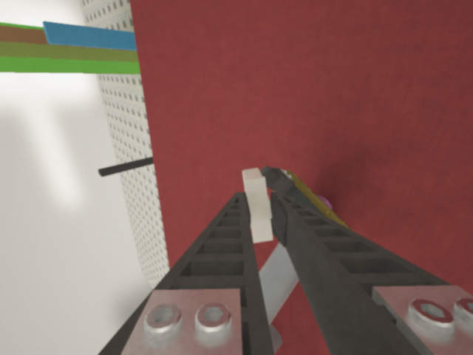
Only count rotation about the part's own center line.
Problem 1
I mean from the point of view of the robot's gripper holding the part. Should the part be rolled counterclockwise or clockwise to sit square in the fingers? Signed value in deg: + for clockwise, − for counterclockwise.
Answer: +9
